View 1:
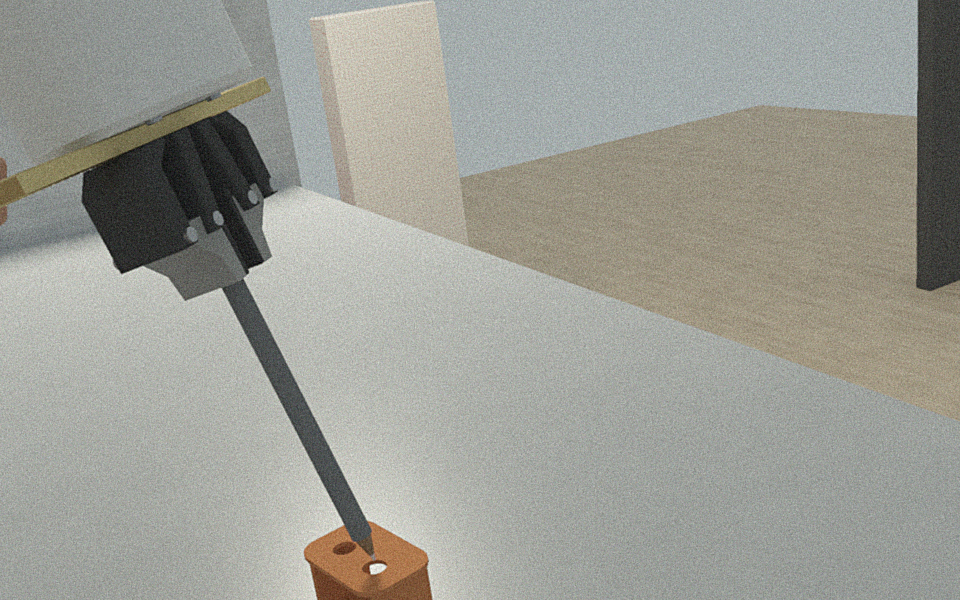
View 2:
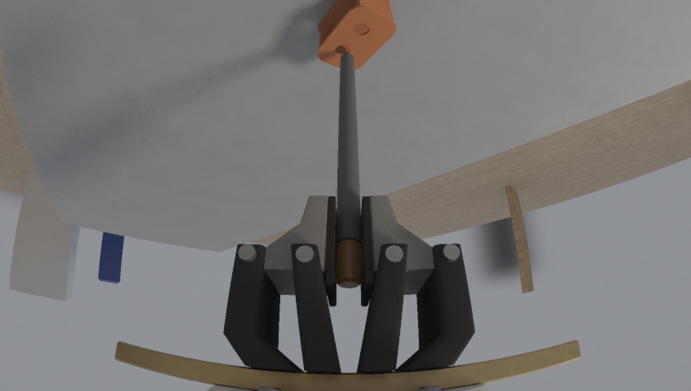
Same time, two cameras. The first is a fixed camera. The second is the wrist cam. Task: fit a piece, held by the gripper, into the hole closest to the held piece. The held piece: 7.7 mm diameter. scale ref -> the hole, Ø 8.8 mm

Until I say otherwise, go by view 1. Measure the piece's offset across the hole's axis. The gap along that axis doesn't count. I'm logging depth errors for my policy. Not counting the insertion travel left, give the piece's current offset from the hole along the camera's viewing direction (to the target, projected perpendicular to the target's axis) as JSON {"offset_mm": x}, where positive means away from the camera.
{"offset_mm": 2.6}
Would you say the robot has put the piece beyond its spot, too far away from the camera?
Yes
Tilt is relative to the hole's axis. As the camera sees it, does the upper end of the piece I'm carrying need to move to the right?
Yes
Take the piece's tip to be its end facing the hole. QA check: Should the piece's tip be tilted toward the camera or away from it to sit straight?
The tip should be tilted 5° away from the camera.
